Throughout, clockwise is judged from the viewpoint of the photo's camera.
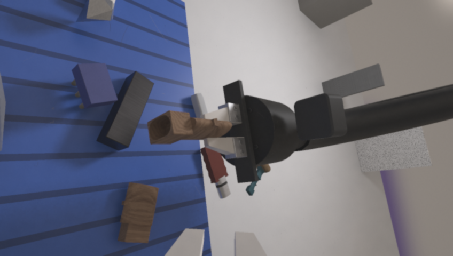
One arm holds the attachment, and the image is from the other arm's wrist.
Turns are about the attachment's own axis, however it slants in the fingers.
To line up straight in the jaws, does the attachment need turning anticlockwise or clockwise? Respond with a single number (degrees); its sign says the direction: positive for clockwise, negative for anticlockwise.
5
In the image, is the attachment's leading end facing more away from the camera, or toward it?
Toward
